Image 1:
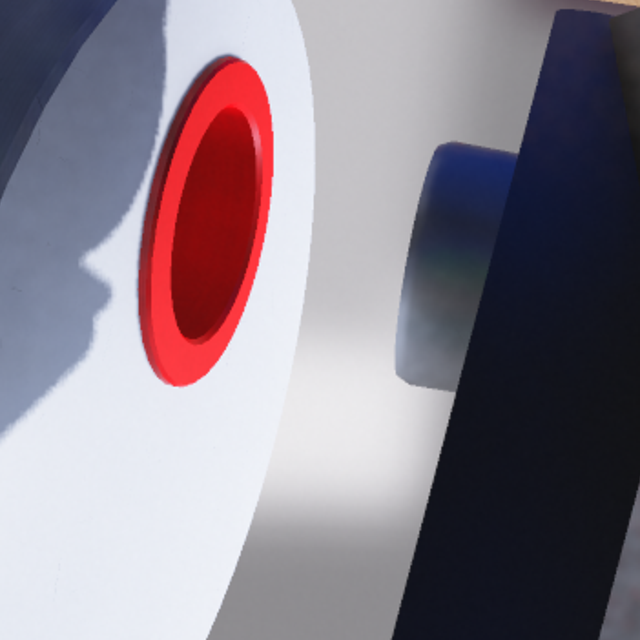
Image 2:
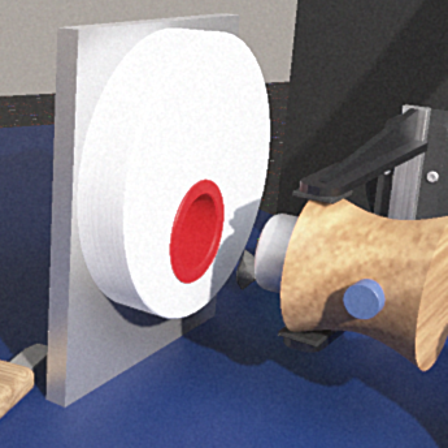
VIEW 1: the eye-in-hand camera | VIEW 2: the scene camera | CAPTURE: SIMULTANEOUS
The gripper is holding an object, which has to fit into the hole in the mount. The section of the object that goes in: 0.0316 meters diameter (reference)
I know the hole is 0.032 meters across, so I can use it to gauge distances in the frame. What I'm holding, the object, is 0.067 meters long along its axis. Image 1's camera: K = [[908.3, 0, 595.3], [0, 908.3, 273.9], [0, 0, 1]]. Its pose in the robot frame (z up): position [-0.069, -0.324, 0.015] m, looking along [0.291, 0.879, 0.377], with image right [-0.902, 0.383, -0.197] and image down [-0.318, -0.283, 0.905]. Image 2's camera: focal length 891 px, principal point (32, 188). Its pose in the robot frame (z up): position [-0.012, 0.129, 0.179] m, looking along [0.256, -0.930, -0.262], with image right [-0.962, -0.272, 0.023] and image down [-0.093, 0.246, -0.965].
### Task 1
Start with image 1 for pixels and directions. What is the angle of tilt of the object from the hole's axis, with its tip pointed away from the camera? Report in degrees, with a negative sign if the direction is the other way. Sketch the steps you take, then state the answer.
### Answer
If it were straight, the object would be seen about 84° from end-on
It's seen about 84° from end-on
Its rear end leans 84 - 84 = 0°
=> 0
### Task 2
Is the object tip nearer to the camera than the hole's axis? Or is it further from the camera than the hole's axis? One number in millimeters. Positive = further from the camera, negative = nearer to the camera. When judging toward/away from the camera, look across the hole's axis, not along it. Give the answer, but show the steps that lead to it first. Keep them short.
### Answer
Image 1: tip at (420, 260), hole at (221, 224)
Image 2: tip at (271, 250), hole at (199, 232)
Let g be the gap along the axis, d the offset away from image 1's camera, and s the offset downward in image 1
s ≈ 0.0 mm
In image 1 it looks 23.9 mm out along the axis: 0.95 g + 0.3 d = 23.9
In image 2 it looks 29.6 mm out along the axis: 0.89 g - 0.45 d + 0.03 s = 29.6
Solving: g = 28.3 mm, d = -9.9 mm
=> -9.9
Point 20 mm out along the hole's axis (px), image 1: (368, 250)
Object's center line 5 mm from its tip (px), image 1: (459, 267)
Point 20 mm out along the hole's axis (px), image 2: (243, 242)
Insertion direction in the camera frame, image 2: [-0.77, -0.18, 0.61]
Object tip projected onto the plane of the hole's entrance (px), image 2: (209, 235)
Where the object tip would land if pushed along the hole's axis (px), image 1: (196, 220)
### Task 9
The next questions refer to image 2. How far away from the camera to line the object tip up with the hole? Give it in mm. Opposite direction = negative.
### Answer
-9.8
